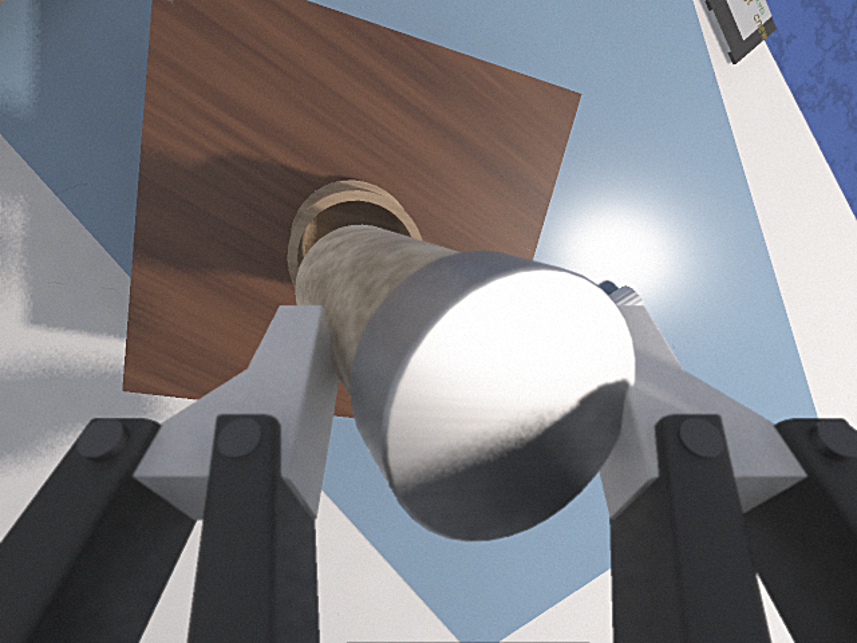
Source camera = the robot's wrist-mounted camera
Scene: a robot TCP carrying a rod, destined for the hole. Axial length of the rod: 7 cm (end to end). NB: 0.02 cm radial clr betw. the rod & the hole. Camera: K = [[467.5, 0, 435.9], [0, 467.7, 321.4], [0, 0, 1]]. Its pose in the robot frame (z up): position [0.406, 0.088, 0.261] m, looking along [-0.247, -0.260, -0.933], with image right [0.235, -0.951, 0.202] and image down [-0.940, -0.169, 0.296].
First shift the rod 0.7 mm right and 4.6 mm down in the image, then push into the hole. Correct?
Not yet. That move goes the wrong way. Swing the rod's rear end 13 degrees left, pivoting on its leading end. Move the rod 0.7 mm right and 4.6 mm up in the image. Then slide it straight in.
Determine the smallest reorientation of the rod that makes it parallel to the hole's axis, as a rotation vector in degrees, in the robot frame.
[-12, -4, 0]
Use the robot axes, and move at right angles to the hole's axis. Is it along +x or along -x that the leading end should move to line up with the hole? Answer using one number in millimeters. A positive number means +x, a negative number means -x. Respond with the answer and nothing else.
4.6
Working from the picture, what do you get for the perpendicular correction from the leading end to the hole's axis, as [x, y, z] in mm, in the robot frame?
[4.6, 0.5, 0.0]
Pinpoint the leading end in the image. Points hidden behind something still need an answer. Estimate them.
(358, 287)
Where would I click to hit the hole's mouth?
(358, 260)
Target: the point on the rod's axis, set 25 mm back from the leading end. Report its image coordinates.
(392, 313)
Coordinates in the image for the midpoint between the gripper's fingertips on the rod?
(460, 339)
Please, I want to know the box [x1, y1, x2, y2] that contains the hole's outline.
[297, 200, 415, 316]
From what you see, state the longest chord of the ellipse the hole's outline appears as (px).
119
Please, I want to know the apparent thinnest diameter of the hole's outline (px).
115
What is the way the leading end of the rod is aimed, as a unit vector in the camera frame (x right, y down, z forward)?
[-0.41, -0.27, 0.87]
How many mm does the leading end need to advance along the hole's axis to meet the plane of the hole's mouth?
Unclear from nearly end-on: about 0 to 13 mm. A look from the side would settle it.
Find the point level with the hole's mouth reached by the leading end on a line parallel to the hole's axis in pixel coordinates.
(356, 278)
